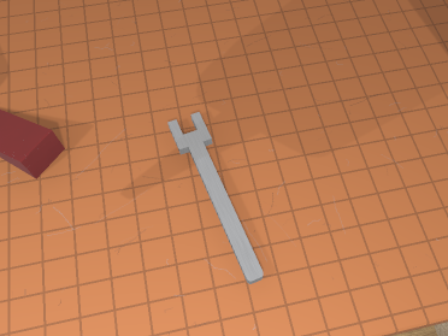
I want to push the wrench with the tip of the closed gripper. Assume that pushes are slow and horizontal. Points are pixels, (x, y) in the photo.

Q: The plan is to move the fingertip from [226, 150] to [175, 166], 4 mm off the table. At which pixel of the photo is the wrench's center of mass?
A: [213, 186]

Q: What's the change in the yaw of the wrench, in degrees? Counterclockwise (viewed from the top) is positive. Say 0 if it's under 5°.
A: 22
